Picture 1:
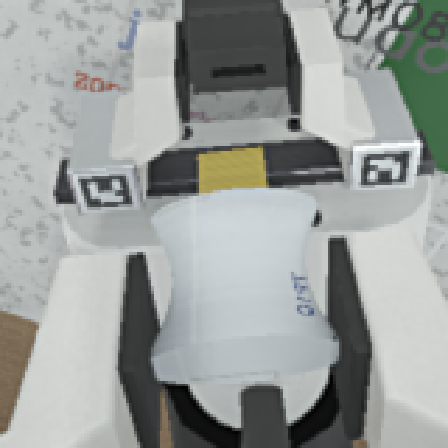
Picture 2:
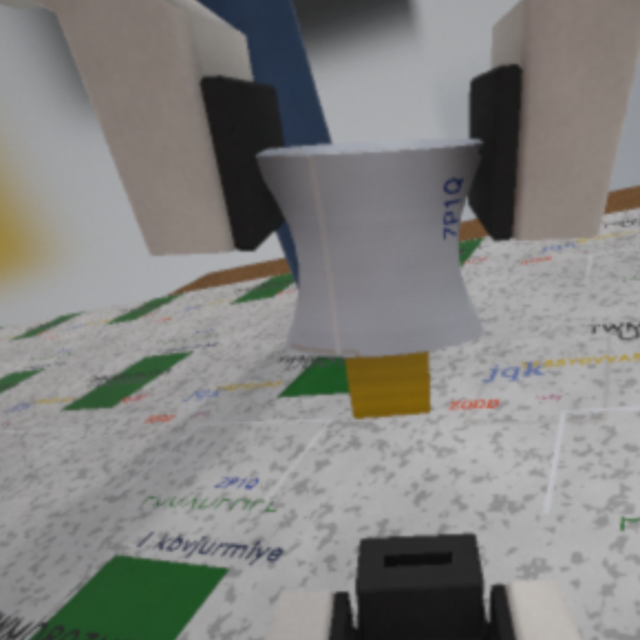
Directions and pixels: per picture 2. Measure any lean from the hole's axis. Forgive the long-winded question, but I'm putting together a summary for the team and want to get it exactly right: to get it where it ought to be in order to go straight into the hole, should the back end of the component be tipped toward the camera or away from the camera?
Away

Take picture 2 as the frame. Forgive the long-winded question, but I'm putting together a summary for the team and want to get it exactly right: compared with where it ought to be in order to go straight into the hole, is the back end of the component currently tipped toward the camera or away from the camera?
Toward

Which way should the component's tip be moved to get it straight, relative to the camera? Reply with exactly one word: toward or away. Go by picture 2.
toward

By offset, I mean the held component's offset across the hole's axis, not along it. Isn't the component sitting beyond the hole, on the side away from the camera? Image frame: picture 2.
Yes

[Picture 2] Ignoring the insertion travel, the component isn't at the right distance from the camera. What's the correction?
Bring it closer to the camera.

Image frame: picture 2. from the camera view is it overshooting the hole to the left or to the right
to the left
